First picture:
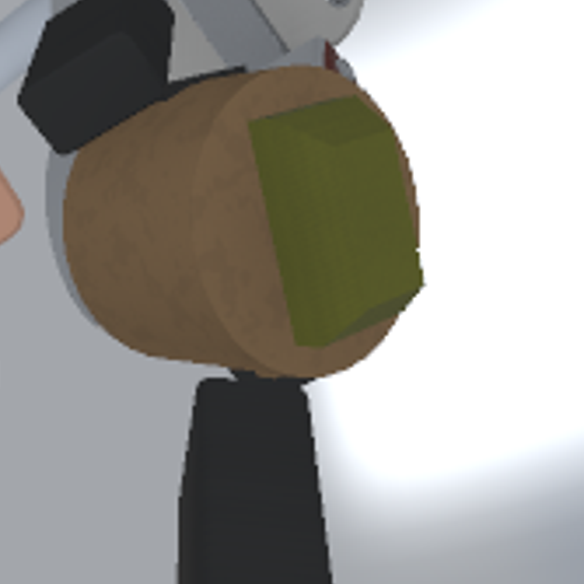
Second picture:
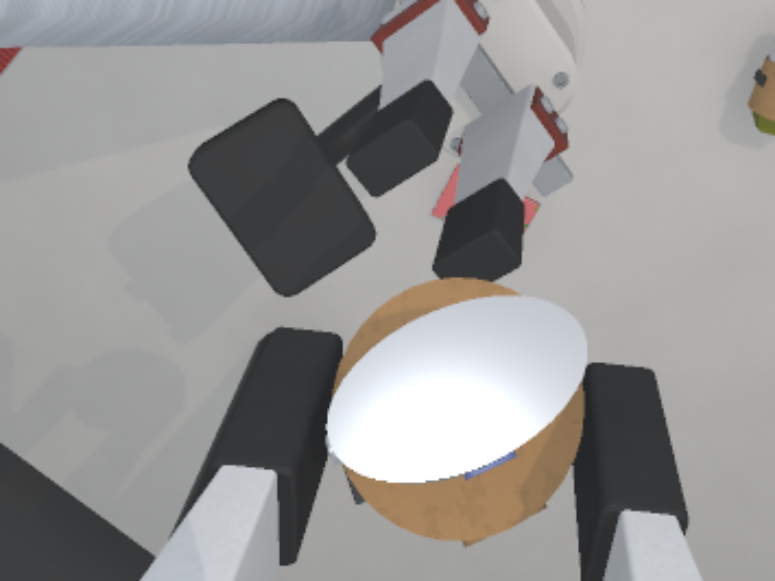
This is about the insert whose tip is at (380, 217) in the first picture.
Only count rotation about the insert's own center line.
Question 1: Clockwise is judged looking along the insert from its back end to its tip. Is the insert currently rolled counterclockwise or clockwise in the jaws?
counterclockwise
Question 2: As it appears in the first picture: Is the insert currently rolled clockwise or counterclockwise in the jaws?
clockwise
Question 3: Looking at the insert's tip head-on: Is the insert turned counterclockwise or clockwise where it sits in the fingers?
clockwise
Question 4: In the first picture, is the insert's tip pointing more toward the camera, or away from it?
toward
